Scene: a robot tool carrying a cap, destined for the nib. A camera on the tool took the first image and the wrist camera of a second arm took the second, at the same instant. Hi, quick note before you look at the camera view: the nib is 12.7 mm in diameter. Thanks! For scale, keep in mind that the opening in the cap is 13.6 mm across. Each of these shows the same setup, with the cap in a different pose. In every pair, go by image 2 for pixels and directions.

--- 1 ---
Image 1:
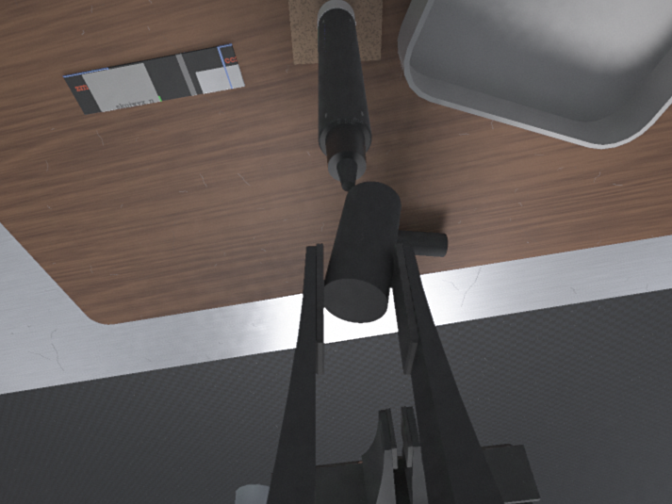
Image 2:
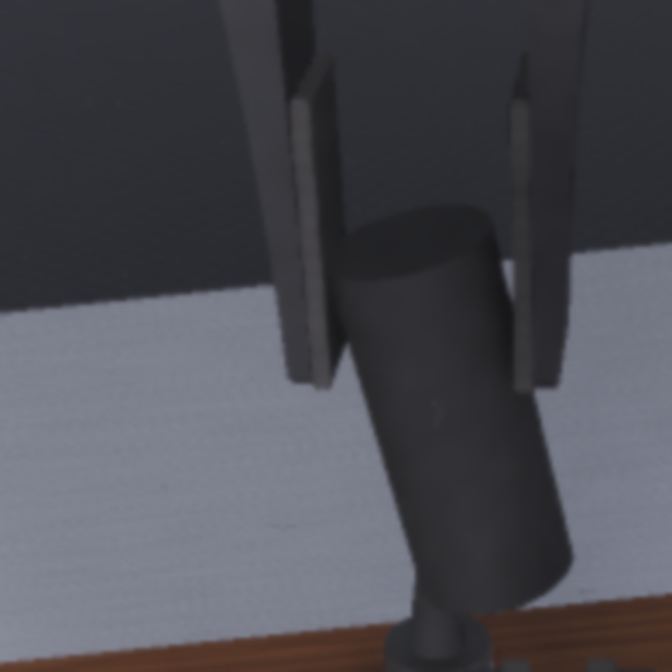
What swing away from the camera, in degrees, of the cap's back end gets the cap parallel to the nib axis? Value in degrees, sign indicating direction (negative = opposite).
-2
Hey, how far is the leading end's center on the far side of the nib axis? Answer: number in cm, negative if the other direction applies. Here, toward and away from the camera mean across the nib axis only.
-0.5
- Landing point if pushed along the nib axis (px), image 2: (497, 593)
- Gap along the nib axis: 0.3 cm

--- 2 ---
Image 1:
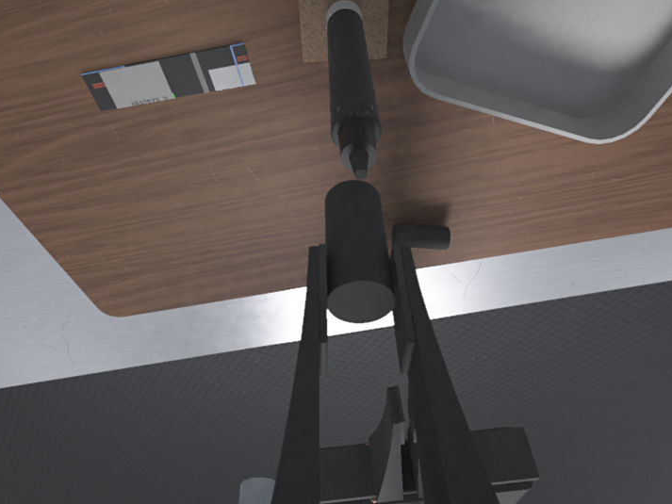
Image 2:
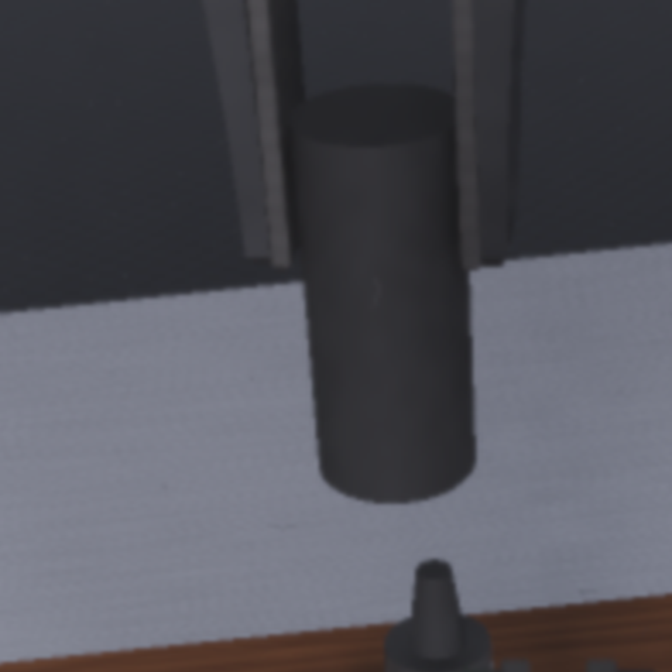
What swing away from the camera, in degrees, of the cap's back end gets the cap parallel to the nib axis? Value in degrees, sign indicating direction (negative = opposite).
0
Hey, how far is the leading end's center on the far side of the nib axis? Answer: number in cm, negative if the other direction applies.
0.1
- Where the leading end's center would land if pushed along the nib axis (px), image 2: (404, 568)
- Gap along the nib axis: 1.3 cm

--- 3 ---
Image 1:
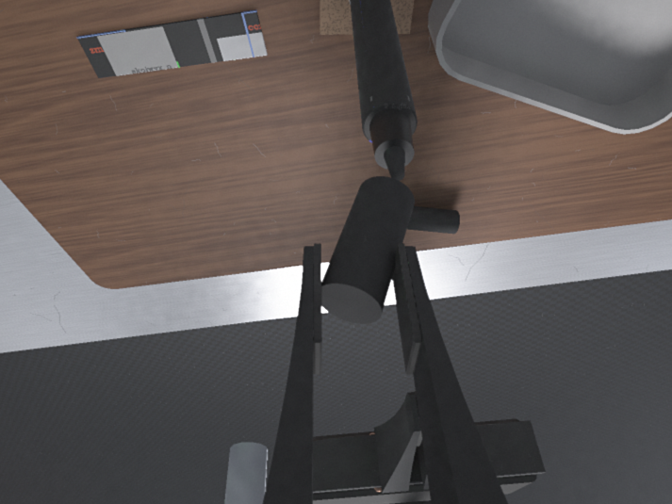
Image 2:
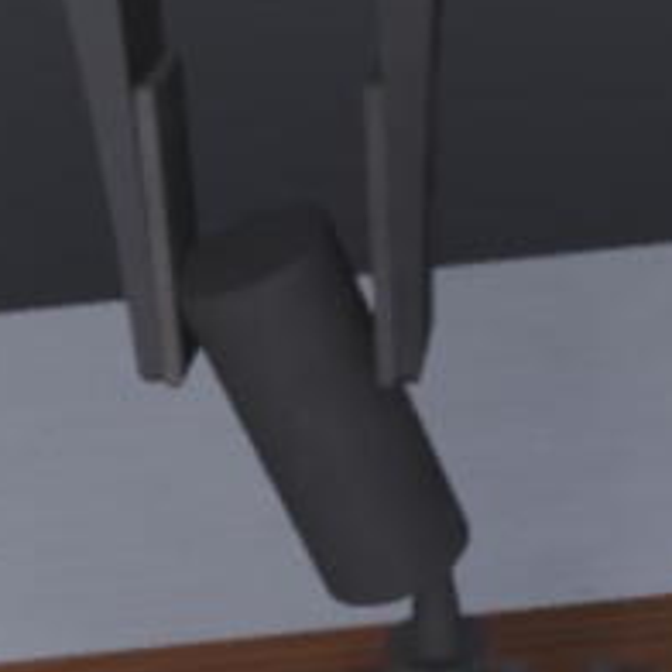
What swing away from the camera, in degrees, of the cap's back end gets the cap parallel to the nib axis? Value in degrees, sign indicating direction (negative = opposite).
0
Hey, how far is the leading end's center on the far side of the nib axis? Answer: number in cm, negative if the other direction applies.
-0.4
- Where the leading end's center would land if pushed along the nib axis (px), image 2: (400, 591)
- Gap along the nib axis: 0.4 cm

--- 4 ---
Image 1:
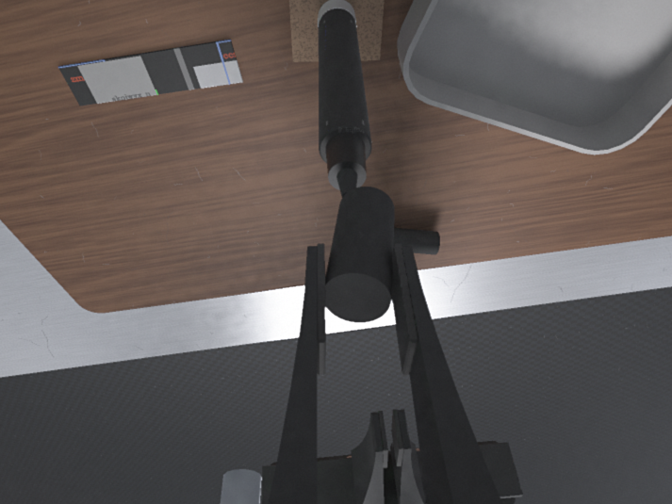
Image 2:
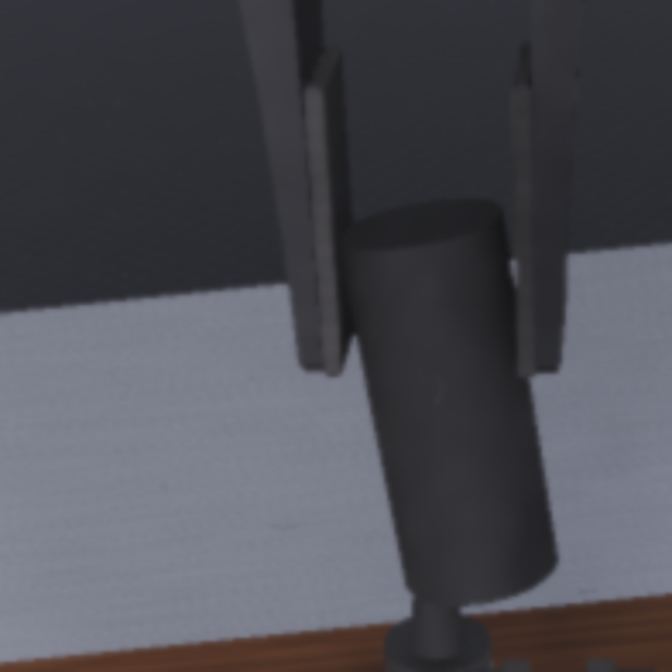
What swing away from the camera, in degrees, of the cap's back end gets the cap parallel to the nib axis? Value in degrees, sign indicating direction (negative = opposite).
-9
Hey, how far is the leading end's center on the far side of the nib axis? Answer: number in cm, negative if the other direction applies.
-0.4
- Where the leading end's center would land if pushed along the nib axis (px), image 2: (482, 586)
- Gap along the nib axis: 0.2 cm

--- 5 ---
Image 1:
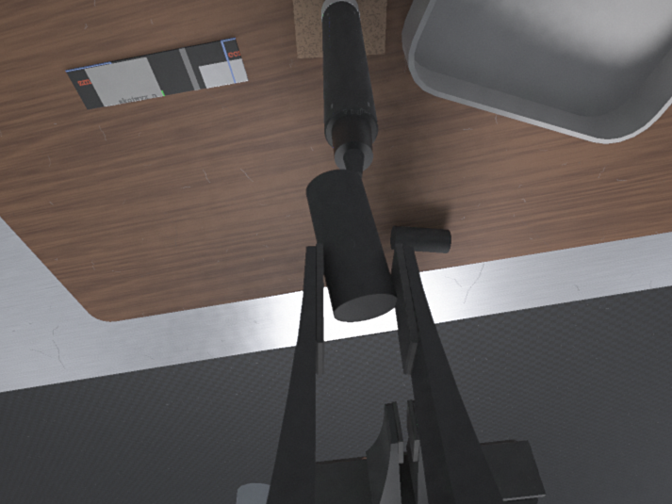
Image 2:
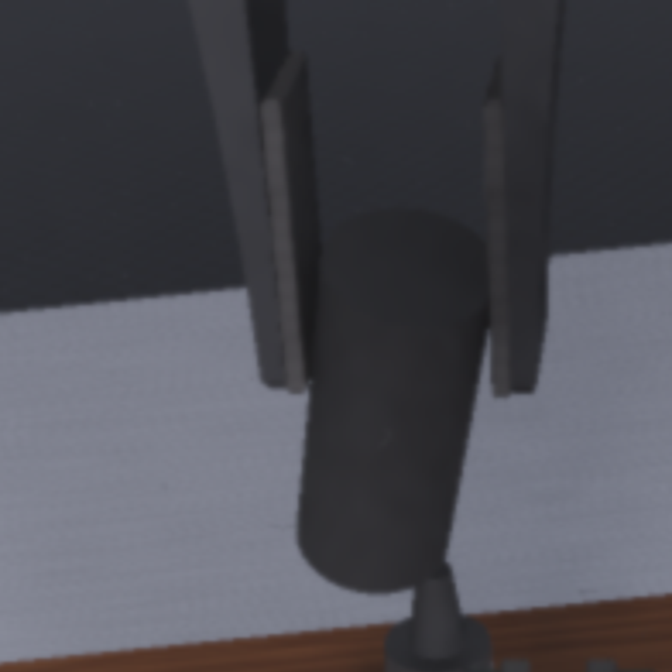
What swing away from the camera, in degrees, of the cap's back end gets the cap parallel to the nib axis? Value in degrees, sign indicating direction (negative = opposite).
16
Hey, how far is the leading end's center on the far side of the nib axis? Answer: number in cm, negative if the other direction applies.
0.1
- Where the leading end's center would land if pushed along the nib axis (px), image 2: (374, 569)
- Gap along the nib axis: 0.4 cm

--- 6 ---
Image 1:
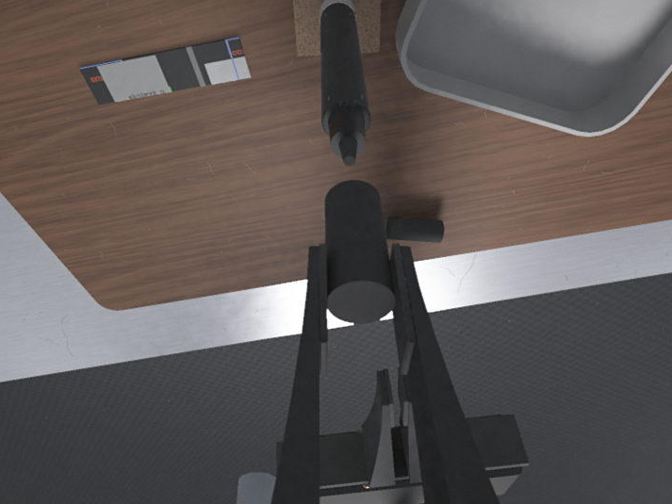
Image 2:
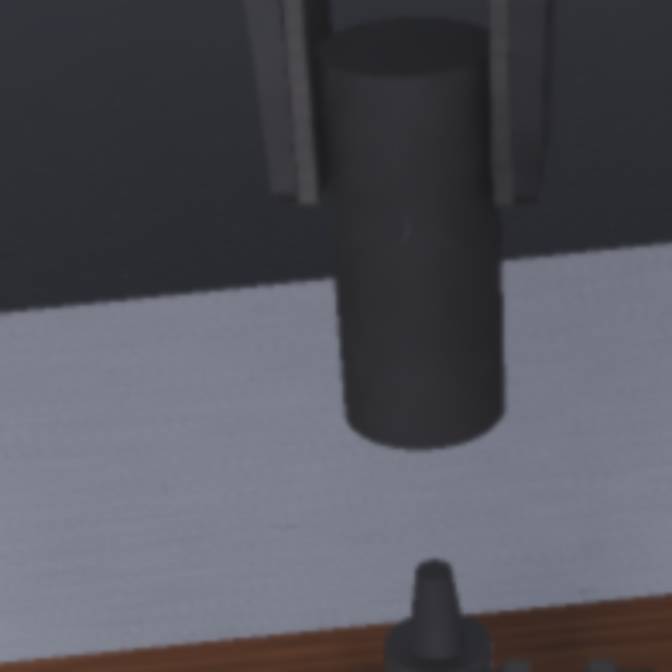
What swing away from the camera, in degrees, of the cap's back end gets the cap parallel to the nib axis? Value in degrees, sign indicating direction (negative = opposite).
0
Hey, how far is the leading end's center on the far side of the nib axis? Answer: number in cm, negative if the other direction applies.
0.0
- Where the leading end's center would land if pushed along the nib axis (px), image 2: (433, 571)
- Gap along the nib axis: 1.9 cm
